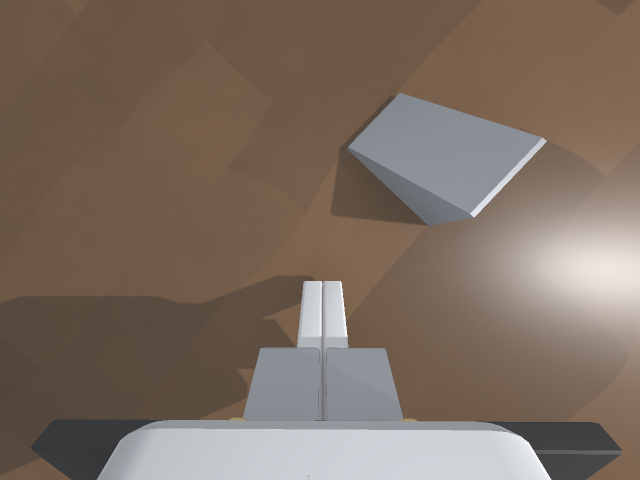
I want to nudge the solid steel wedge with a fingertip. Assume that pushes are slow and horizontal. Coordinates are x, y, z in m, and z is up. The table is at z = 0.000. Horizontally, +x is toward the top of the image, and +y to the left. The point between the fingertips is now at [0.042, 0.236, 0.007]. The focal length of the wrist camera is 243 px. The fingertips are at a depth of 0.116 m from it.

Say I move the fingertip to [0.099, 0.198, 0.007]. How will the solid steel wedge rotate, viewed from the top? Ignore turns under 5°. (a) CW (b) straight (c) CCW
a

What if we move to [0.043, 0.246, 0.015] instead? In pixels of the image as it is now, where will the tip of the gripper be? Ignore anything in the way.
[299, 289]
